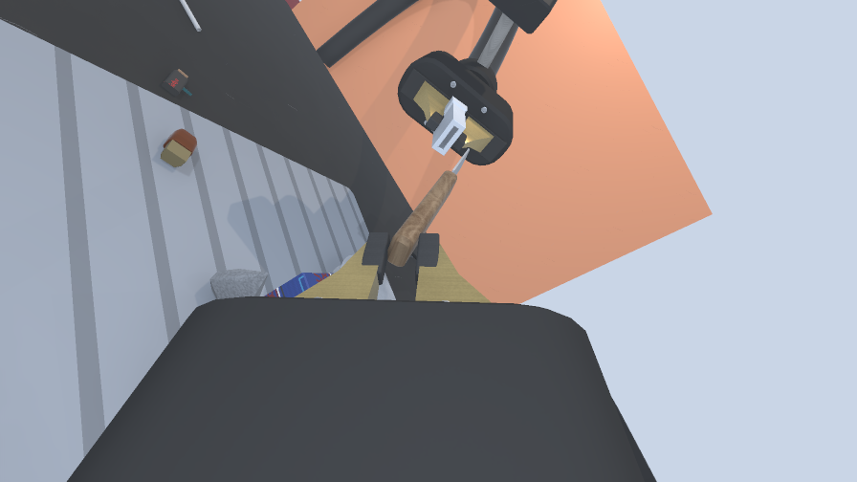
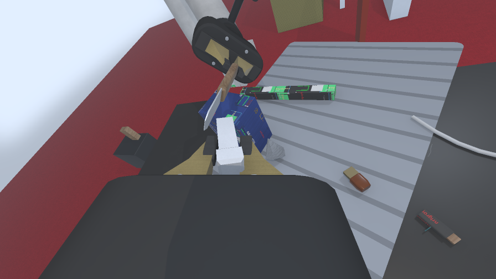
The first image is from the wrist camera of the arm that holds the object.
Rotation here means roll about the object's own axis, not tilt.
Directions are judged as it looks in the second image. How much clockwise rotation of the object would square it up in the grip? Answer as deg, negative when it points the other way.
22
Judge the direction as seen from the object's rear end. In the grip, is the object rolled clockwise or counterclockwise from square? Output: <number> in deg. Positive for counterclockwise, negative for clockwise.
-22
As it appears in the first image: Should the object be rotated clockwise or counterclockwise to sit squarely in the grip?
Counterclockwise
